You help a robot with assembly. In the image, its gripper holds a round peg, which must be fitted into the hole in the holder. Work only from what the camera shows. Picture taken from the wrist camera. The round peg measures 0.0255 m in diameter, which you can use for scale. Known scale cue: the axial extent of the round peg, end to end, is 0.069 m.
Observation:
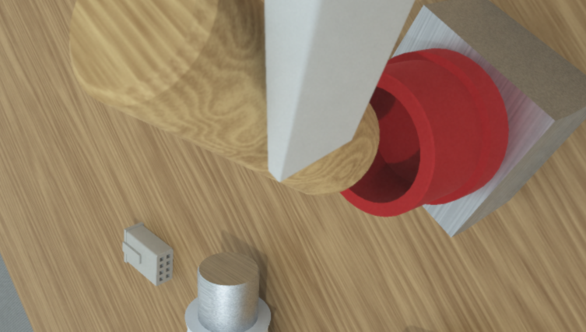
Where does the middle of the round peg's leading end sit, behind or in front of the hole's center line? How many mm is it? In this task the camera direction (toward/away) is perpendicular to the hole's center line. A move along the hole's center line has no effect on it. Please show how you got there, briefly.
Tip at [327, 141], hole at [369, 144]
Gap along the axis ≈ 8.7 mm
Pushed straight in, it lands at [353, 134]
Its miss has a component of 13.0 px away from the viewer
Scale that way ≈ 3.22 px/mm
Offset = 13.0 / 3.22 = 4.0 mm
Answer: behind, 4.0 mm
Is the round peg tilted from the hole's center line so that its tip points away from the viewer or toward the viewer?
away
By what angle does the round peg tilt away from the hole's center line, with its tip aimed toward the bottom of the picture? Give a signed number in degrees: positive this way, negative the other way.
20
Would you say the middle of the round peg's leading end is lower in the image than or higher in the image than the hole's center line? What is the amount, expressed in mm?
higher, 3.3 mm
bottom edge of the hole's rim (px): [387, 202]
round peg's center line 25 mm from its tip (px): [277, 108]
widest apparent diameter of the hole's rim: 121 px
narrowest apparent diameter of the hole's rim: 90 px
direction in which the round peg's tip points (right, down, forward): [0.48, 0.25, 0.84]
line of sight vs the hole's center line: 42°
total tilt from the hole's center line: 34°
